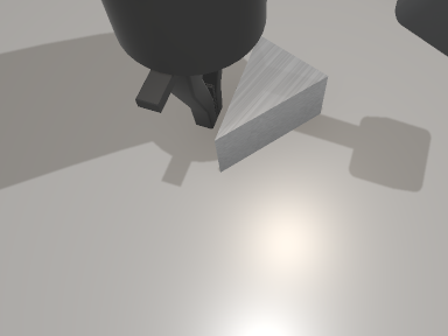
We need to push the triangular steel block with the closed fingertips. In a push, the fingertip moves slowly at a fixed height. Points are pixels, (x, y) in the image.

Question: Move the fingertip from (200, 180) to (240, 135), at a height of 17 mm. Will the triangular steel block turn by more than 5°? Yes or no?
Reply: No
